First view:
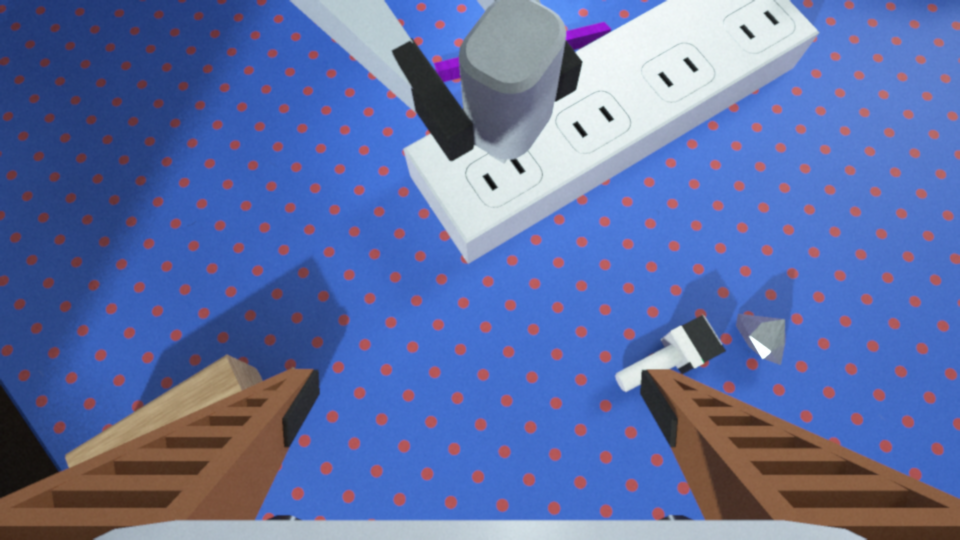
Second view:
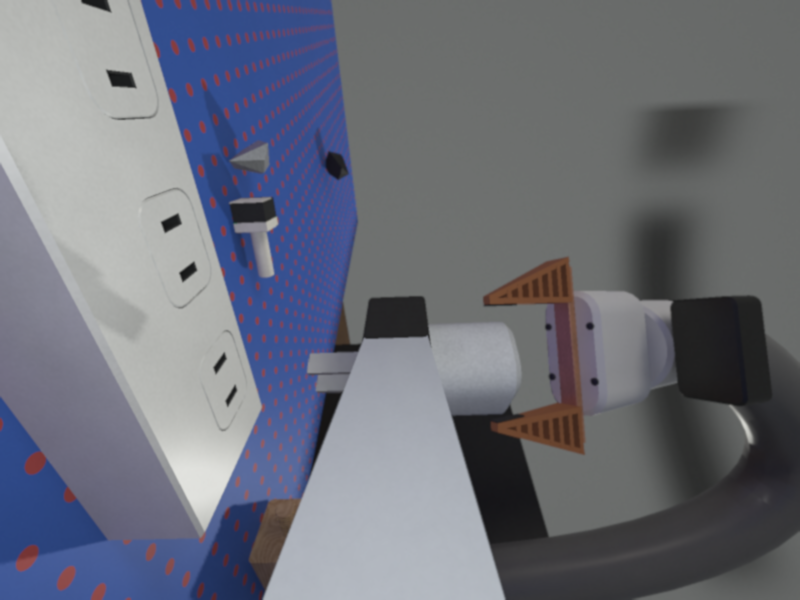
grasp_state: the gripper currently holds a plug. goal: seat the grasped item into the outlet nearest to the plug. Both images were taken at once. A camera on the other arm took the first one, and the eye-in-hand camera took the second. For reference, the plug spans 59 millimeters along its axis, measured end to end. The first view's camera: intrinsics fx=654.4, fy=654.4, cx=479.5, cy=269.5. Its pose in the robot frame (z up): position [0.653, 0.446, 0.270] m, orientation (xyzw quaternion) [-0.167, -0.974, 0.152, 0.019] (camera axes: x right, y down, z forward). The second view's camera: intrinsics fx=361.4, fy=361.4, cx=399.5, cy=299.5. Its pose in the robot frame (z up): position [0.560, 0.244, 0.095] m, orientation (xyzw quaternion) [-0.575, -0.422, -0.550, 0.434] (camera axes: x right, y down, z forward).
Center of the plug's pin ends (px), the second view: (312, 373)
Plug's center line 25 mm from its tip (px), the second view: (394, 371)
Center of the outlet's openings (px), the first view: (504, 173)
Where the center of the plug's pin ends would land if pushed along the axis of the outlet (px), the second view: (228, 376)
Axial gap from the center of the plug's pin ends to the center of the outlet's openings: 26.0 mm
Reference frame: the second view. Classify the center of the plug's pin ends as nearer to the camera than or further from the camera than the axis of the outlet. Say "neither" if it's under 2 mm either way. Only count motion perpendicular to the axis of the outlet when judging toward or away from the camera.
neither
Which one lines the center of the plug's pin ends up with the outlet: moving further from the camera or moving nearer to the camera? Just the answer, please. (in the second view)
Nearer
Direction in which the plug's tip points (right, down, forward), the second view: [-1.00, 0.03, -0.01]
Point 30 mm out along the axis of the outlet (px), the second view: (324, 376)
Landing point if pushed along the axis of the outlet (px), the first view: (505, 177)
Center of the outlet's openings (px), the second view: (226, 379)
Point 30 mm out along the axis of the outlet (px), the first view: (505, 135)
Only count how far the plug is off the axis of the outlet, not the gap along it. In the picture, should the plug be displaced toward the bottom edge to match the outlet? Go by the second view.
Yes
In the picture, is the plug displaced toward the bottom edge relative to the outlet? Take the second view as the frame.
No
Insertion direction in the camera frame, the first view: [0.01, 0.30, 0.95]
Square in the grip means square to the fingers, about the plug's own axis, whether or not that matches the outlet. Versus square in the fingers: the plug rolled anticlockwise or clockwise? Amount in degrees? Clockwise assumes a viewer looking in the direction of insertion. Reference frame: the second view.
24.6 degrees anticlockwise
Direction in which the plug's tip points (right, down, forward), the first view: [0.02, 0.28, 0.96]
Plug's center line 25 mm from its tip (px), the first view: (509, 107)
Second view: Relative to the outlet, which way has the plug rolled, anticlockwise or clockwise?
Anticlockwise
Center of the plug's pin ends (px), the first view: (507, 144)
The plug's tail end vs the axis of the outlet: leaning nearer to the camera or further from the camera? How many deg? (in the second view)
1.5 degrees further
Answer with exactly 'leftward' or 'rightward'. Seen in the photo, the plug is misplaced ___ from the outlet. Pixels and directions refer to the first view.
rightward
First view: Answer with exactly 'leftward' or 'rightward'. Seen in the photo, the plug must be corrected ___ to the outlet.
leftward
